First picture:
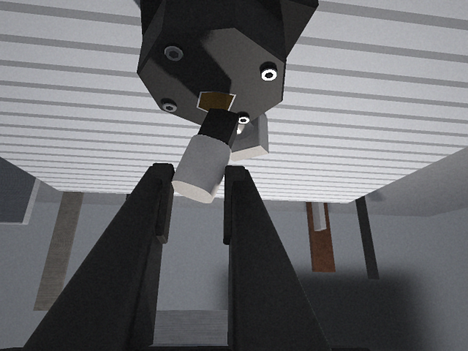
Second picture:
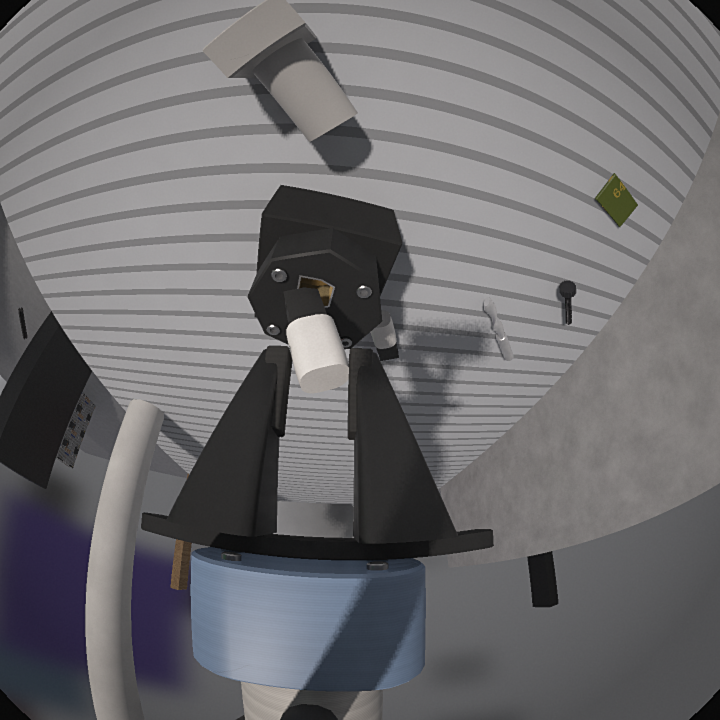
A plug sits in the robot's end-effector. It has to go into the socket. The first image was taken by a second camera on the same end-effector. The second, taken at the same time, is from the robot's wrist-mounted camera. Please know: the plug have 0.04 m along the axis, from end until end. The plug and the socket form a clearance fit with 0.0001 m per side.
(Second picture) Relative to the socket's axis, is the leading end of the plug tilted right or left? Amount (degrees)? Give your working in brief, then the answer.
Leading end at (301,301)
30 mm back along its center line: (318,357)
If it were straight, that would be at (291,355)
The difference has a component of 26.9 px right
At about 2.78 px/mm, that's 26.9 / 2.78 = 9.7 mm
Its rear end leans asin(9.7 / 30) = 19° that way, so its leading end points left
Answer: left, 19 degrees
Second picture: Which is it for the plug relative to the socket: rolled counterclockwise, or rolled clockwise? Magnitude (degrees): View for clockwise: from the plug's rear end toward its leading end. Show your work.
Across its leading end, its midline runs from (285,304) to (318,297)
Matched to the socket, that would run from (285,301) to (317,300)
So it's rolled about 12° counterclockwise
Answer: counterclockwise, 12 degrees
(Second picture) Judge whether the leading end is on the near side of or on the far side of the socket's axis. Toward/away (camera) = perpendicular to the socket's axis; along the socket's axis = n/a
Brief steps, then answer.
The second picture: leading end at (301,301), socket at (314,293)
The first picture: leading end at (224,119), socket at (215,102)
Let g be the gap along the axis, d the offset away from the second picture's camera, and s the offset to the right in the second picture
s ≈ -4.9 mm
In the second picture it looks 3.8 mm out along the axis: 0.63 g + 0.78 d + 0.02 s = 3.8
In the first picture it looks 7.5 mm out along the axis: 0.8 g - 0.59 d - 0.09 s = 7.5
Solving: g = 7.8 mm, d = -1.3 mm
Answer: near side
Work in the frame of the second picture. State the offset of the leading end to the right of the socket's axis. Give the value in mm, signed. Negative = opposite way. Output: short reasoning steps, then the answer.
Leading end at (301,301), socket at (314,293)
Gap along the axis ≈ 7.8 mm
Pushed straight in, it lands at (303,289)
Its miss has a component of 11.1 px left
Scale that way ≈ 2.25 px/mm
Offset = 11.1 / 2.25 = 4.9 mm
Answer: -4.9
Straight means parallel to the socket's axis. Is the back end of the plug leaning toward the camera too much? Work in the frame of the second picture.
No
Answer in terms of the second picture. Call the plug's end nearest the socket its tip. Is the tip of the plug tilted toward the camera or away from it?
toward
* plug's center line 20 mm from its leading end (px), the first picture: (209,153)
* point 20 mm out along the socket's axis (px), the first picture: (213,140)
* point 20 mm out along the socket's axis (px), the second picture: (309,325)
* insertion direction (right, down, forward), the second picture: [-0.01, -0.77, 0.63]
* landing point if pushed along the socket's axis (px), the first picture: (224,106)
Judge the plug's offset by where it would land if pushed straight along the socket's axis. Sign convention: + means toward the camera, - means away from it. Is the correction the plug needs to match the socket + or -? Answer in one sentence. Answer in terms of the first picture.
The correction is +.
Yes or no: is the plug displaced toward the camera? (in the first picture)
No
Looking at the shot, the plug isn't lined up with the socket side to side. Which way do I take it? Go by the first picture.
Left
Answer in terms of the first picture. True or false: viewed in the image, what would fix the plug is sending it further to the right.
False
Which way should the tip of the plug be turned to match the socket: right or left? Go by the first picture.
Left
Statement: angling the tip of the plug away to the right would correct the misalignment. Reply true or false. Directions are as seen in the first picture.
false
